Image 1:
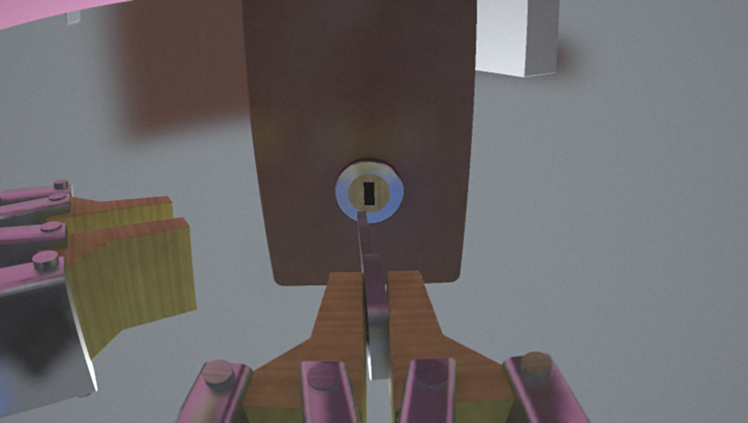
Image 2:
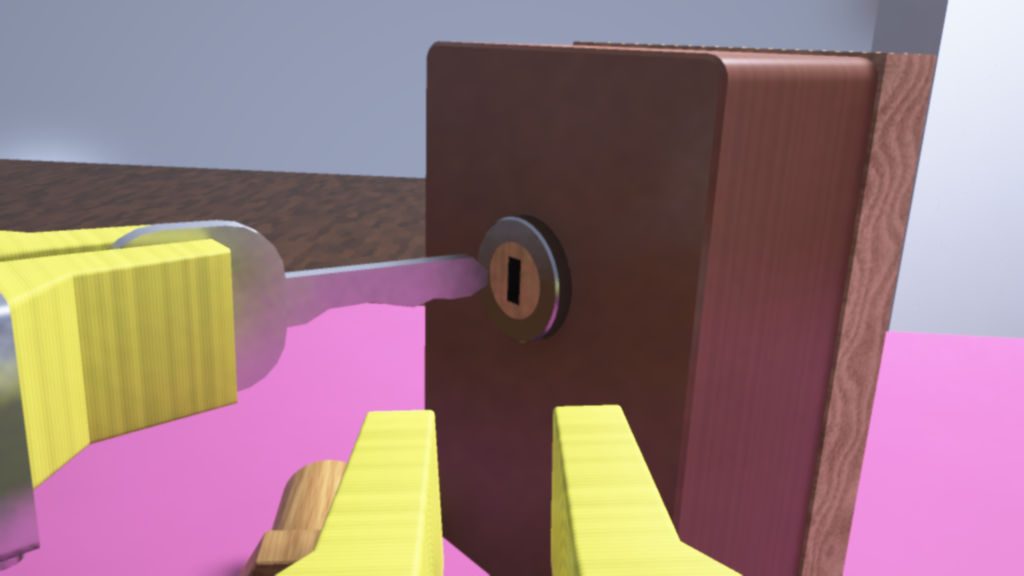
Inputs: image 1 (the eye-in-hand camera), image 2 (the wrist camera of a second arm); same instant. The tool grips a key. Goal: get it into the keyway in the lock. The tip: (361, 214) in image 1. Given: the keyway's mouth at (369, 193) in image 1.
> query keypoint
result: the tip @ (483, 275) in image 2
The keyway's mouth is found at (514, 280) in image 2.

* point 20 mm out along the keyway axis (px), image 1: (369, 224)
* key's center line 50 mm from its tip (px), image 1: (377, 336)
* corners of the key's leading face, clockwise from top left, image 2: (479, 267), (488, 271), (487, 284), (478, 280)
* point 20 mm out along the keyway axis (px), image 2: (413, 300)
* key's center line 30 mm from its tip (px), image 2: (301, 298)
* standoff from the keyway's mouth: 8 mm
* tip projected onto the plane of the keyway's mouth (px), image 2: (524, 268)
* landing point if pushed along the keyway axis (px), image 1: (361, 202)

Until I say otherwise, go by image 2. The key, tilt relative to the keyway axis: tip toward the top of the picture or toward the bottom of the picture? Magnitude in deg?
down, 3°

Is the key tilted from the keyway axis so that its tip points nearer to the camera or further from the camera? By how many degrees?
nearer, 3°

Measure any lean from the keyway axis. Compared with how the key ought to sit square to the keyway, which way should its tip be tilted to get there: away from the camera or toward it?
Away from the camera

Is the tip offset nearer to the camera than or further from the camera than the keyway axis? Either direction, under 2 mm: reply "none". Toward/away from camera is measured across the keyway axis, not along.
nearer

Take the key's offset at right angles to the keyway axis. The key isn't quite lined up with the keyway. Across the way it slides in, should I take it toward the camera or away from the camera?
away

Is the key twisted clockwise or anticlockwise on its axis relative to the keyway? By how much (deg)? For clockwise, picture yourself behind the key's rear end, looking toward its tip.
0°

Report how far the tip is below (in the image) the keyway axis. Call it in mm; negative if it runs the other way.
-2

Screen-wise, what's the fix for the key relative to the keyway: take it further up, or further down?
Take it further down on the screen.

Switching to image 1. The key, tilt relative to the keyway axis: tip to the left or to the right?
left

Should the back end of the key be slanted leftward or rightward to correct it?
It should be slanted leftward.

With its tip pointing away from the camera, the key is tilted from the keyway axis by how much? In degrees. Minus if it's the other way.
-1
